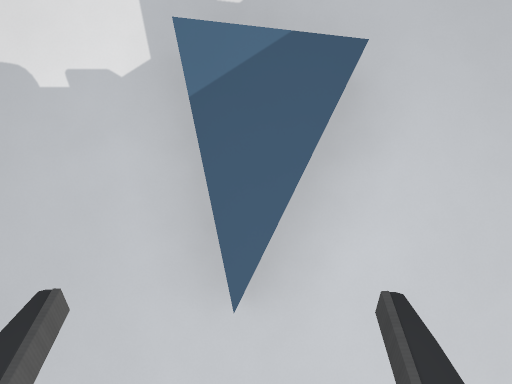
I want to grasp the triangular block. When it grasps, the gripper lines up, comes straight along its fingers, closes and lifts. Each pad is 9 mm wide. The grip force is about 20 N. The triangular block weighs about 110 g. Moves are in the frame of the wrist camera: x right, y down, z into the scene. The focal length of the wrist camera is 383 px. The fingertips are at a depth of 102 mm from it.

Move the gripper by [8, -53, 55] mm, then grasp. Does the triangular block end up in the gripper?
Yes.

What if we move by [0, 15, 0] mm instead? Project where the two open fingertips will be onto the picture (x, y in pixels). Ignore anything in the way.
[66, 352] and [377, 355]

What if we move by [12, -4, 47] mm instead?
[156, 254] and [369, 255]

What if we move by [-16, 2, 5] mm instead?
[17, 300] and [314, 302]
